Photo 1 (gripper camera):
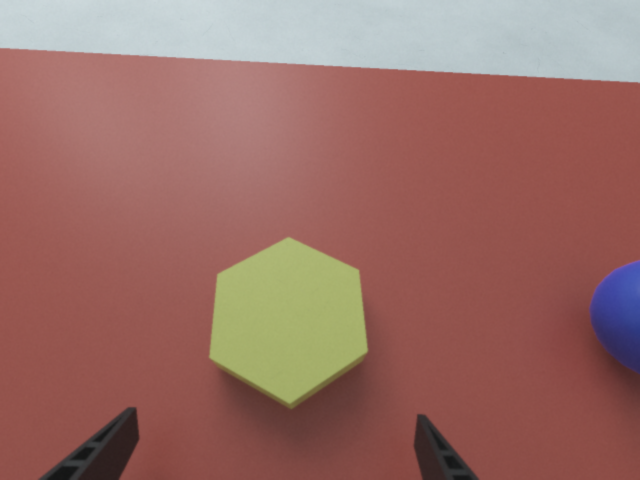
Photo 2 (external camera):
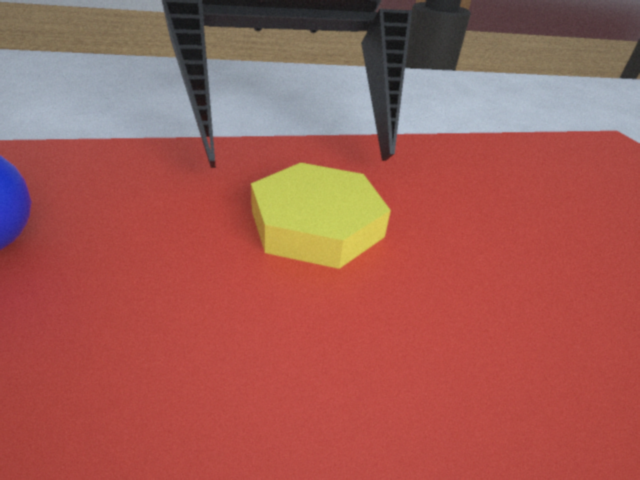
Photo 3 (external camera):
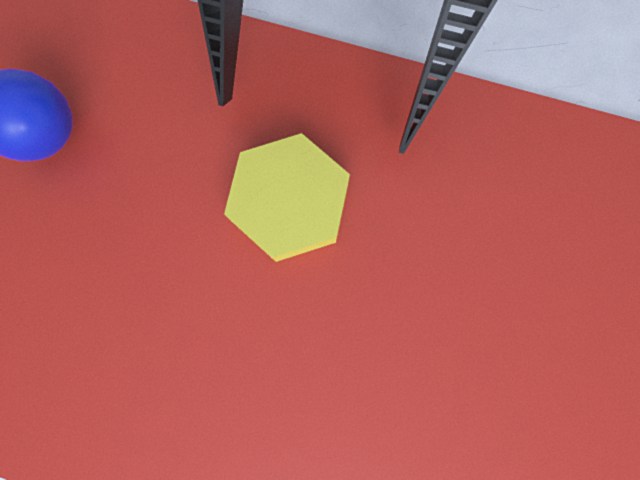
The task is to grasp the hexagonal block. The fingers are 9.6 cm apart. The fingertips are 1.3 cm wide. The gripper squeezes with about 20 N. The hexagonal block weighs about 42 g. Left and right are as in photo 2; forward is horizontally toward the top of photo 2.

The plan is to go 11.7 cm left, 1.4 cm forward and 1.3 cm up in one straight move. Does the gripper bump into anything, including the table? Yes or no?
No
